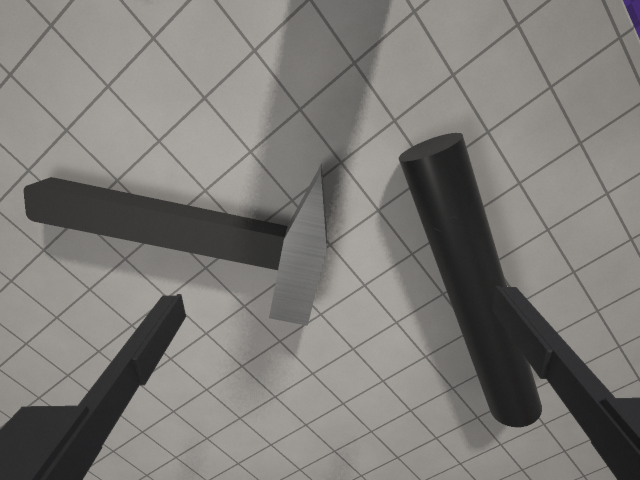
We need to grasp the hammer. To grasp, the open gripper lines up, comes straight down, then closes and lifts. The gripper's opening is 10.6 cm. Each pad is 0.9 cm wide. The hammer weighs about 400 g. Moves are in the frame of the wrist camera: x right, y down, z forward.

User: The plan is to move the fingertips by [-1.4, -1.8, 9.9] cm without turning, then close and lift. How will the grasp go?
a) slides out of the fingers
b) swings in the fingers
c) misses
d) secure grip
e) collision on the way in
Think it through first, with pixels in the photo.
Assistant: Open fingertips: [219, 247] and [394, 242]
Their height above the table: 1.4 cm
Way in: a finger hits the hammer at [215, 244].
Answer: e

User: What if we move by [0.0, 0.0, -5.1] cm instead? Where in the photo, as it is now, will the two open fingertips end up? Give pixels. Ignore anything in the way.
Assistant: [98, 346] and [607, 335]

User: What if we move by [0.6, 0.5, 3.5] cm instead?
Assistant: [226, 302] and [471, 296]

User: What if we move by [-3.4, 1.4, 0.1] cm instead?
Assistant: [87, 344] and [391, 338]

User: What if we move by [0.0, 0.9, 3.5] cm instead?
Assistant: [212, 311] and [456, 306]

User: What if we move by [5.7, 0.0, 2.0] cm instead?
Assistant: [343, 296] and [613, 289]

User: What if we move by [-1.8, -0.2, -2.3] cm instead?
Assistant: [91, 311] and [465, 302]

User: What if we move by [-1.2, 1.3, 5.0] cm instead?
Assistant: [196, 313] and [418, 308]
